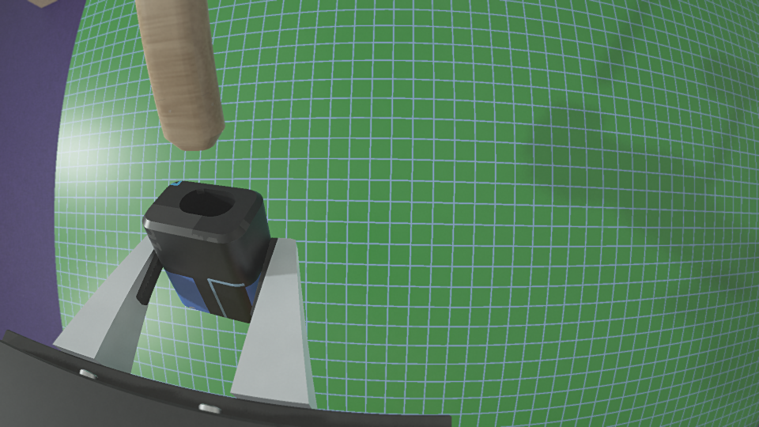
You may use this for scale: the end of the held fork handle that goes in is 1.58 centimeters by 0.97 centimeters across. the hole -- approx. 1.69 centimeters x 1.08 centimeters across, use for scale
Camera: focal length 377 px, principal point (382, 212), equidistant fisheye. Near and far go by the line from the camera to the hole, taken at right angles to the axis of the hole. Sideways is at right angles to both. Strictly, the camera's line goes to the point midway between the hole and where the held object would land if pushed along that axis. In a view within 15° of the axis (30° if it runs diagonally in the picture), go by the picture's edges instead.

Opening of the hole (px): (206, 201)
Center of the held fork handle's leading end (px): (197, 144)
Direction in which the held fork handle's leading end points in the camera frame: [-0.04, 0.76, 0.65]
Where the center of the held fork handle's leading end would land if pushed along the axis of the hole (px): (213, 203)
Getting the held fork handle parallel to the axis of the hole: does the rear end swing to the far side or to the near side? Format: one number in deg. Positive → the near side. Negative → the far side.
0
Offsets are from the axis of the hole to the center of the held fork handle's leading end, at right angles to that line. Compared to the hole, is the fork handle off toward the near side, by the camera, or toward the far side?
Toward the near side, 2 mm.
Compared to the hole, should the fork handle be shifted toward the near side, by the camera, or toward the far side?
Toward the far side, 2 mm.
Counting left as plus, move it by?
2 mm
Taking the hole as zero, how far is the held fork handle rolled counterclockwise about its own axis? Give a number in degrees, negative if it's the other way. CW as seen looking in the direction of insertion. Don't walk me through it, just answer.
+9
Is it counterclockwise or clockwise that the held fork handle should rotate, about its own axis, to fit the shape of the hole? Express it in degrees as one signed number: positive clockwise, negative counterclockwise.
+9
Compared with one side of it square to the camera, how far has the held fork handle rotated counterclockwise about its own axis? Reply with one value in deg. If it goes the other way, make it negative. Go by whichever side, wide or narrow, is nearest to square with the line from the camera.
-30
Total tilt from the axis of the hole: 0 degrees
